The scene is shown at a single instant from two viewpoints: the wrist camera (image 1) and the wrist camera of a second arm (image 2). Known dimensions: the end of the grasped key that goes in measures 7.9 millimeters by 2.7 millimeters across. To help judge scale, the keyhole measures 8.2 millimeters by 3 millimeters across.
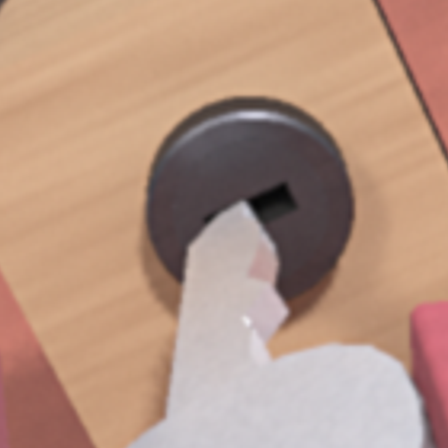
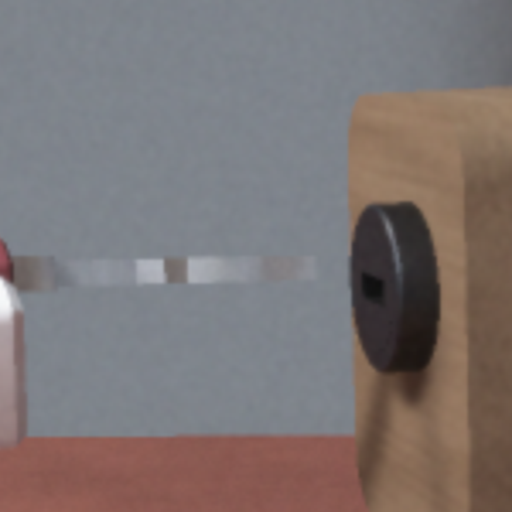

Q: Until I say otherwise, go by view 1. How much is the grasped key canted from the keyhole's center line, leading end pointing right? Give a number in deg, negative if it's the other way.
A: 4
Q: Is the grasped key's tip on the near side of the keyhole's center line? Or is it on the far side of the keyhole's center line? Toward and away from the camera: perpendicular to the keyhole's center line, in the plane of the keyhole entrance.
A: Near side
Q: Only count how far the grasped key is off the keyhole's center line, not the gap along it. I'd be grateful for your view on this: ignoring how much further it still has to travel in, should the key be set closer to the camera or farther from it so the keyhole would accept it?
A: farther
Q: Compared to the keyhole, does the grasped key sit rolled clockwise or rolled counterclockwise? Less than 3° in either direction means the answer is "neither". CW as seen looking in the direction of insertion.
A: Counterclockwise
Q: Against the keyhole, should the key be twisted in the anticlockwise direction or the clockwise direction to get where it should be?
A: clockwise
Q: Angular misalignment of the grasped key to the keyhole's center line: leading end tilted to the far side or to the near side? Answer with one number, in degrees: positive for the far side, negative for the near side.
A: 1
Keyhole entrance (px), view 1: (251, 213)
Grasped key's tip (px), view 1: (240, 220)
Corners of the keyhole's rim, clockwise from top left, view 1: (202, 218), (286, 180), (299, 208), (216, 246)
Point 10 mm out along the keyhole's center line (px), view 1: (257, 265)
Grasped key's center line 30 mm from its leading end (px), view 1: (228, 427)
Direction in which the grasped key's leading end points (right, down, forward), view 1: [0.03, -0.17, 0.98]
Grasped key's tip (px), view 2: (313, 267)
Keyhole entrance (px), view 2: (373, 289)
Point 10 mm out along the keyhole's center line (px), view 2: (286, 295)
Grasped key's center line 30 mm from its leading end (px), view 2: (39, 274)
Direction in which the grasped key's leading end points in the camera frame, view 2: [0.98, -0.04, 0.20]
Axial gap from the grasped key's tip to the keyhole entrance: 6.8 mm
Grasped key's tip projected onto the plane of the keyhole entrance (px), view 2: (372, 263)
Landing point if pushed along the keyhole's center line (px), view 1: (236, 187)
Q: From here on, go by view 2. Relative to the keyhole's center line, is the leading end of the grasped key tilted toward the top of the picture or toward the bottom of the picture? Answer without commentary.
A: Down
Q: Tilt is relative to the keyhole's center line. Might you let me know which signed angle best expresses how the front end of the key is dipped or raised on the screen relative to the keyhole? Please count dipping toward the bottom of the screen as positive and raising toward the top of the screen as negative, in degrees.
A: +3°
